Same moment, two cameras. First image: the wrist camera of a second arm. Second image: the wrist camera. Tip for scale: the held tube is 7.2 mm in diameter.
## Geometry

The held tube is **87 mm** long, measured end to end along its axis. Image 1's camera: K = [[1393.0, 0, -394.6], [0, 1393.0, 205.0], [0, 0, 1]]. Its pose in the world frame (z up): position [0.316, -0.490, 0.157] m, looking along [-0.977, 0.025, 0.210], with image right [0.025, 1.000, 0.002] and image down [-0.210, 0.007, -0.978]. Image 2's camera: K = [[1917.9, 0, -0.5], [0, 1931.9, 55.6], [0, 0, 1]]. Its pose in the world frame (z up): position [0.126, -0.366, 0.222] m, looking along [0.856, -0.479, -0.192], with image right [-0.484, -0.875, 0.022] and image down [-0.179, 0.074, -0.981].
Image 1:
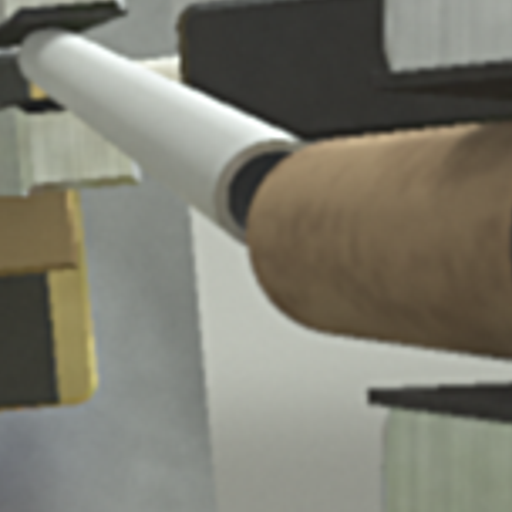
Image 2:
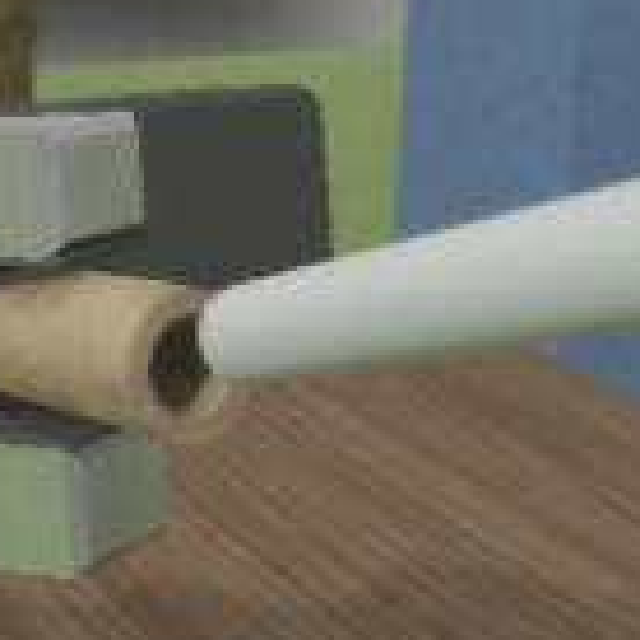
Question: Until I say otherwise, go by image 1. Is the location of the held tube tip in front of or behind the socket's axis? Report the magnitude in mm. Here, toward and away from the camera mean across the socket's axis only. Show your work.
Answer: Tip at (275, 195), socket at (343, 238)
Gap along the axis ≈ 5.1 mm
Pushed straight in, it lands at (319, 193)
Its miss has a component of 22.9 px toward the viewer
Scale that way ≈ 16.95 px/mm
Offset = 22.9 / 16.95 = 1.4 mm
Answer: In front, 1.4 mm

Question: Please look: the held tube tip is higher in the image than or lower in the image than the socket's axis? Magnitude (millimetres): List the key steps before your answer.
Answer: Tip at (275, 195), socket at (343, 238)
Gap along the axis ≈ 5.1 mm
Pushed straight in, it lands at (319, 193)
Its miss has a component of 44.9 px toward the top of the picture
Scale that way ≈ 17.17 px/mm
Offset = 44.9 / 17.17 = 2.6 mm
Answer: Higher, 2.6 mm

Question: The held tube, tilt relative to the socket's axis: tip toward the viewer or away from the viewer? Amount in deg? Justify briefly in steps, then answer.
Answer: Tip at (275, 195)
50 mm back along its center line: (110, 94)
If it were straight, that would be at (17, 206)
The difference has a component of 88.5 px away from the viewer
At about 10.2 px/mm, that's 88.5 / 10.2 = 8.7 mm
Its rear end leans asin(8.7 / 50) = 10° that way, so its tip points toward the viewer
Answer: Toward, 10°

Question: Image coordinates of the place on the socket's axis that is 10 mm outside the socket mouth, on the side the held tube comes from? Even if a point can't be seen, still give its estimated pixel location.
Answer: (258, 236)

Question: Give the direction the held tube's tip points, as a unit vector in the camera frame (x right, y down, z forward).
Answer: [-0.15, 0.20, -0.97]

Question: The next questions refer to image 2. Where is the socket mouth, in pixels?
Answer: (192, 366)

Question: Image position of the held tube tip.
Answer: (246, 336)

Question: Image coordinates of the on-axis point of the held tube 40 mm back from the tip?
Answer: (561, 271)

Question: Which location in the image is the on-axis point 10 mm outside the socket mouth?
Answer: (274, 384)

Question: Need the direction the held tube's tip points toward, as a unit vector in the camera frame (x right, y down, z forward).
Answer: [-0.30, 0.22, 0.93]

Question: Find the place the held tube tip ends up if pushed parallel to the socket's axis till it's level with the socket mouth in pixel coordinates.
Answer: (205, 328)

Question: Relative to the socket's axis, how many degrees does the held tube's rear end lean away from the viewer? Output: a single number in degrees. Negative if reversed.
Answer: -13

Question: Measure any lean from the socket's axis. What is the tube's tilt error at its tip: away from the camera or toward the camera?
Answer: The tip is off by 13° away from the camera.

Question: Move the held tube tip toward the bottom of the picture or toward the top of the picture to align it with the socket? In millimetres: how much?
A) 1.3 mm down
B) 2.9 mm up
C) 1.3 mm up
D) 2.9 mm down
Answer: D

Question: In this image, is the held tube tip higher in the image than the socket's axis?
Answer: Yes

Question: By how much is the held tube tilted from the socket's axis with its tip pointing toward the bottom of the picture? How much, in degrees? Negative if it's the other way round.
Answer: 9
